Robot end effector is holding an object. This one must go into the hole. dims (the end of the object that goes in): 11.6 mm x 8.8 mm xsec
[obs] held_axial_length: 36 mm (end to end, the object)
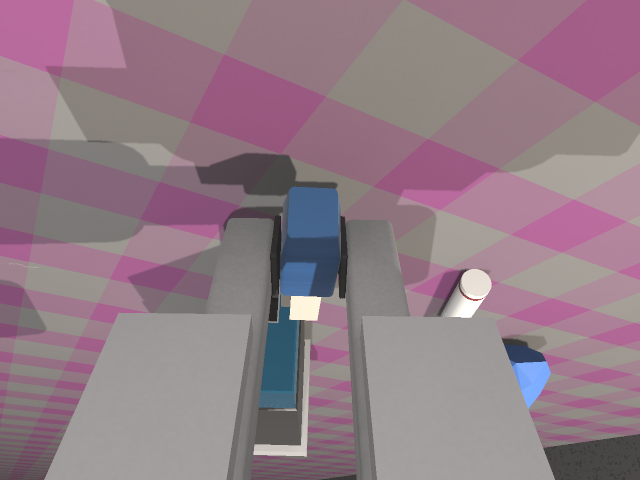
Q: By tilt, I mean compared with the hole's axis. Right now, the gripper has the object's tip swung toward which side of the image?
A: Left

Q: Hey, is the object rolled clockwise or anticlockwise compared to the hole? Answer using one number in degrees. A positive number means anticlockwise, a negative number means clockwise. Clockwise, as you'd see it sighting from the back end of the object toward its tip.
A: +1

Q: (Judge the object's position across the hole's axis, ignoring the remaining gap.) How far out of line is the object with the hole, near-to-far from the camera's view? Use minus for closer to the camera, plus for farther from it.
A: -5.3 mm

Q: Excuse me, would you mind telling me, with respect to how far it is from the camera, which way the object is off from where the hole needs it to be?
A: Too near the camera

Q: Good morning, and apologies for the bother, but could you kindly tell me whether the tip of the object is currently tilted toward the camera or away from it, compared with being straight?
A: Toward

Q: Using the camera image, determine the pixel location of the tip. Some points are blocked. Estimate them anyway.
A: (303, 298)

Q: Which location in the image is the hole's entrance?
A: (265, 299)

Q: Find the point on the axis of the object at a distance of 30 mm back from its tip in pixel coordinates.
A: (311, 230)

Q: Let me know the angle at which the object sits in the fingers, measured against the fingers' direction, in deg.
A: 68°

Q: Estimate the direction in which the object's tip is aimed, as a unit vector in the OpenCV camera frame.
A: [-0.07, 0.54, 0.84]

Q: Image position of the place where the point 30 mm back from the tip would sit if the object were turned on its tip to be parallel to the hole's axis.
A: (302, 238)

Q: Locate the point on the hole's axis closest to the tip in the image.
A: (262, 283)

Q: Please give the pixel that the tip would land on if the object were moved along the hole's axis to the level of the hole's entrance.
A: (304, 313)
